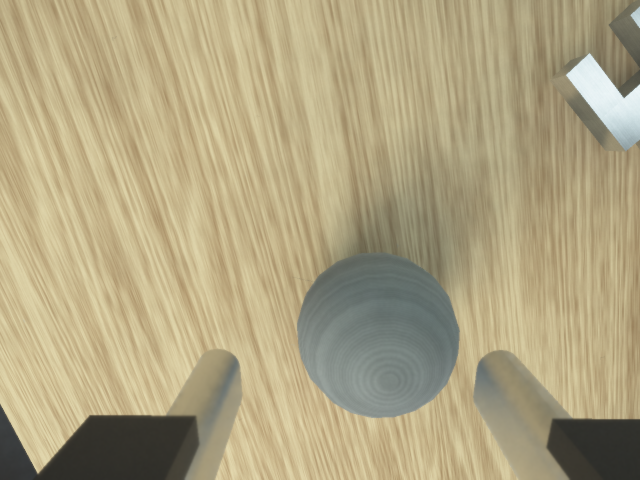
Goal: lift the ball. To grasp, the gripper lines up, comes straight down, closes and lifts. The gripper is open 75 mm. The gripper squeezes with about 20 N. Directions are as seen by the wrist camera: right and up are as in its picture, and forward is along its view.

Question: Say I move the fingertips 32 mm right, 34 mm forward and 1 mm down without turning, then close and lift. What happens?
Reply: A finger hits the ball on the way in.
